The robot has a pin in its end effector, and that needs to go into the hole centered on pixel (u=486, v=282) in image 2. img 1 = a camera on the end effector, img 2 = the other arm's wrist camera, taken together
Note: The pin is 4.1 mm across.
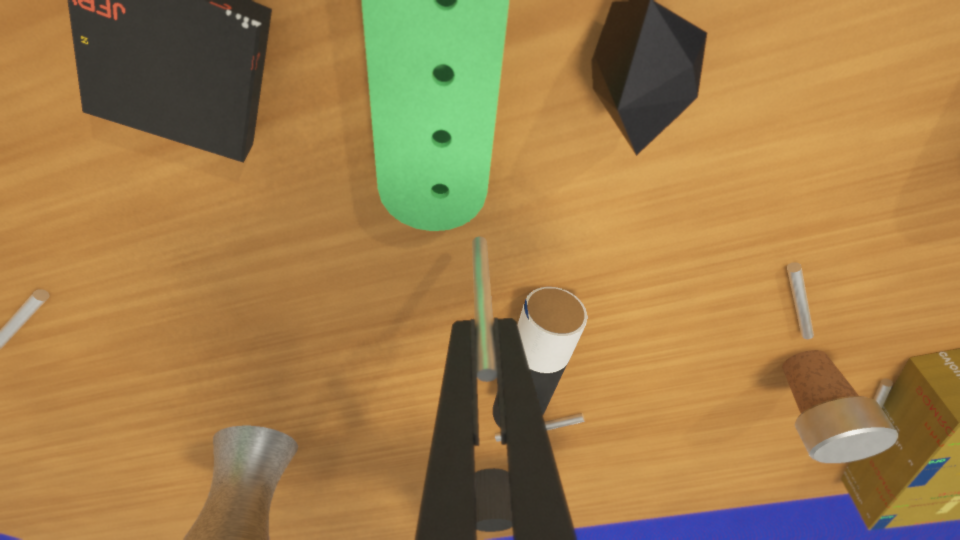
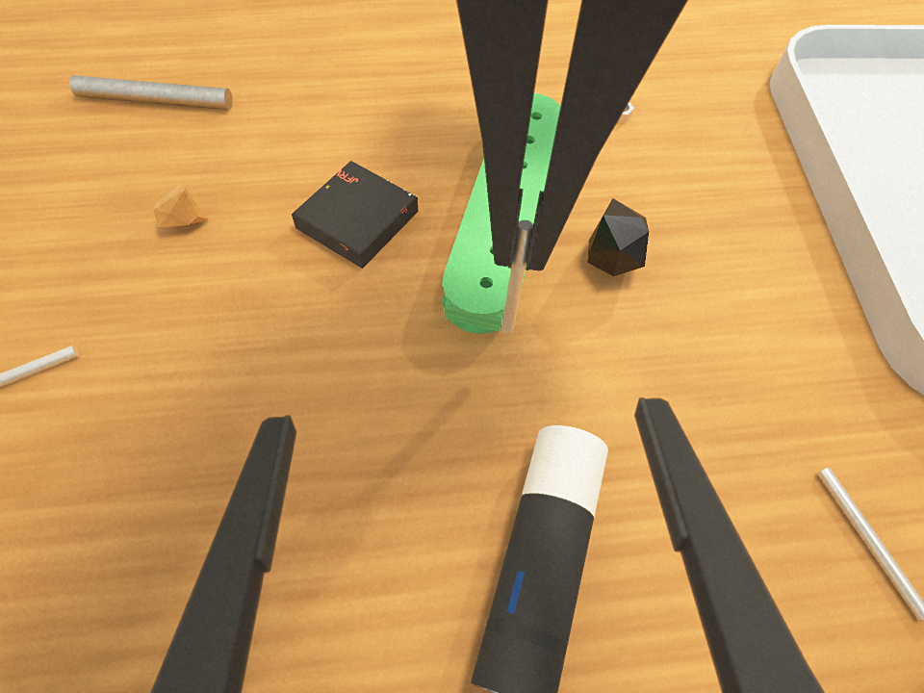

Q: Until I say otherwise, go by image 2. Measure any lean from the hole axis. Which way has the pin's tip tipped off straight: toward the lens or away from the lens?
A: Toward the lens, by 7°.
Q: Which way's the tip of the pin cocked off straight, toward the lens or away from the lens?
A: Toward
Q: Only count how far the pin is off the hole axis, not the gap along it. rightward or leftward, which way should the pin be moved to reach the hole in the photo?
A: leftward
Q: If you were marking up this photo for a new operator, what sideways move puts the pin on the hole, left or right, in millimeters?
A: Left, 9 mm
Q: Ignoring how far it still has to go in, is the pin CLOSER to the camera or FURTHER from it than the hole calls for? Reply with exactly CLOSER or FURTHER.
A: CLOSER
